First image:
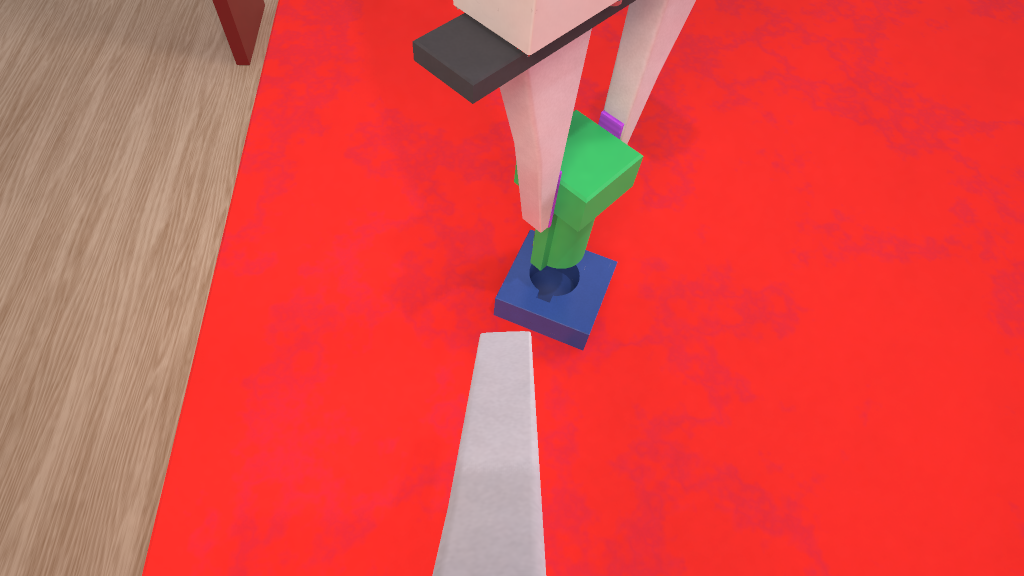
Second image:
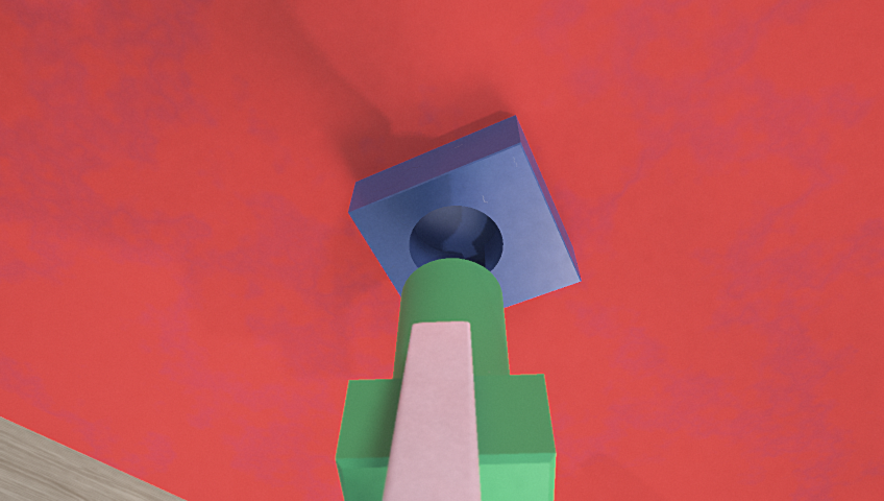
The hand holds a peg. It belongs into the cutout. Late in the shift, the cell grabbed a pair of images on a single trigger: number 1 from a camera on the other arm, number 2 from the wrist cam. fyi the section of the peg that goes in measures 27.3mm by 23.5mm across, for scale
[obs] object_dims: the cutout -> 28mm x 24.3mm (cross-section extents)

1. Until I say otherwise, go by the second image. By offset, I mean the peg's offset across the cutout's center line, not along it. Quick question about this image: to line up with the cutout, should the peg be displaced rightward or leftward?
It should be displaced rightward.
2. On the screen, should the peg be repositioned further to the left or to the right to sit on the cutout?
It should be repositioned further to the right.
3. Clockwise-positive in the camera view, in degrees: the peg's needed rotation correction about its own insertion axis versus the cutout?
-22°
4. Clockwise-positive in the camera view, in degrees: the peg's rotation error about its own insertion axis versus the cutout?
22°
